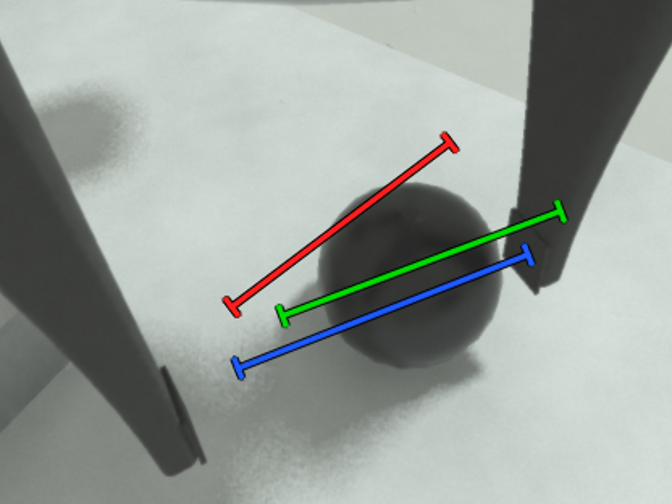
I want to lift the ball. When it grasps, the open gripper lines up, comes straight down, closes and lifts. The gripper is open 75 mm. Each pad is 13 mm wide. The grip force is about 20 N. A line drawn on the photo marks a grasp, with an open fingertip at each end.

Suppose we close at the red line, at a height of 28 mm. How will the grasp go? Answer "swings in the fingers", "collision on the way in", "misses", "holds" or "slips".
slips
